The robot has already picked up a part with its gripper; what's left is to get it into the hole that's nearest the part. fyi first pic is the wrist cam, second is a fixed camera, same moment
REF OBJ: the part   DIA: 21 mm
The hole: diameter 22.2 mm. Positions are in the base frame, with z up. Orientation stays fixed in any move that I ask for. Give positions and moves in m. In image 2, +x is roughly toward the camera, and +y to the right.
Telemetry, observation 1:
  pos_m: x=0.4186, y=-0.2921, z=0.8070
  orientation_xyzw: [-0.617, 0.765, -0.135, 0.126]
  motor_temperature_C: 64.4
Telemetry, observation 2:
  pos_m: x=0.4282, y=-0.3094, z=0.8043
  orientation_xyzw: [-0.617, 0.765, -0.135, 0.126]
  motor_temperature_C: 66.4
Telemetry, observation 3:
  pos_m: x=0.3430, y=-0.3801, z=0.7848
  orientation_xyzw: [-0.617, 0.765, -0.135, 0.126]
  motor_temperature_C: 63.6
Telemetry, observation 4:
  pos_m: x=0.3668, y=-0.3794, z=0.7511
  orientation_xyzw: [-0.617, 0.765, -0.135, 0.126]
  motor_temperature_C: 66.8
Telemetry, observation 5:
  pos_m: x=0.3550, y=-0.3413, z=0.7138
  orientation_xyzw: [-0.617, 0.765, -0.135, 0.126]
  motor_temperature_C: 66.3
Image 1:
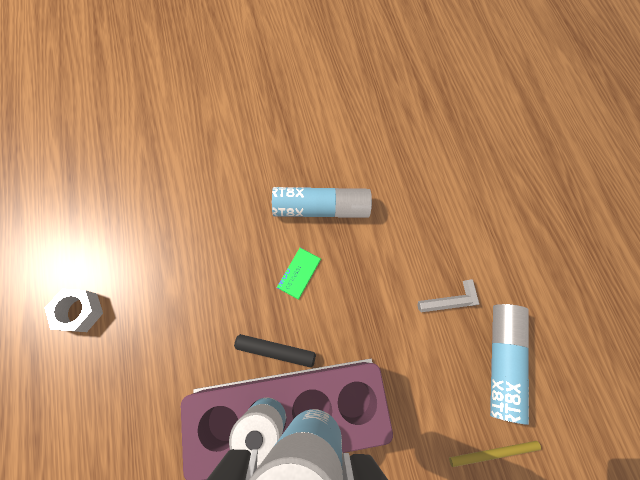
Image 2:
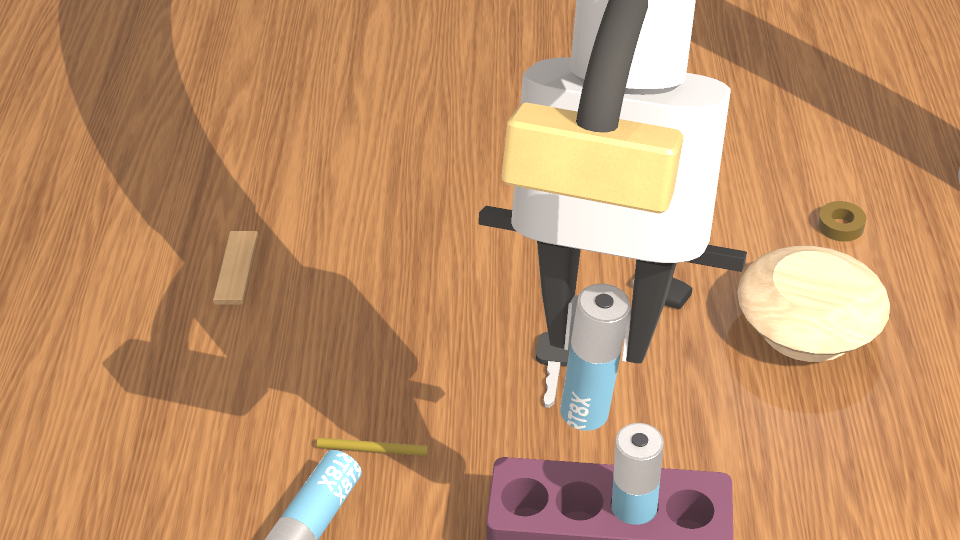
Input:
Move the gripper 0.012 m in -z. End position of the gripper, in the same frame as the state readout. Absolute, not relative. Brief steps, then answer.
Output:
Now at x=0.3550, y=-0.3413, z=0.7138
Move by x=0.0000, y=0.0000, z=-0.0120
x: 0.3550 + 0.0000 = 0.3550
y: -0.3413 + 0.0000 = -0.3413
z: 0.7138 - 0.0120 = 0.7018
=> x=0.3550, y=-0.3413, z=0.7018

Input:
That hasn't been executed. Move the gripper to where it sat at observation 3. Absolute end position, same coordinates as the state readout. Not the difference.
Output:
x=0.3430, y=-0.3801, z=0.7848

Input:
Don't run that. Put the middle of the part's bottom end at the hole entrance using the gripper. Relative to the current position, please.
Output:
x=0.0006, y=-0.0007, z=-0.0631

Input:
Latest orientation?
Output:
[-0.617, 0.765, -0.135, 0.126]
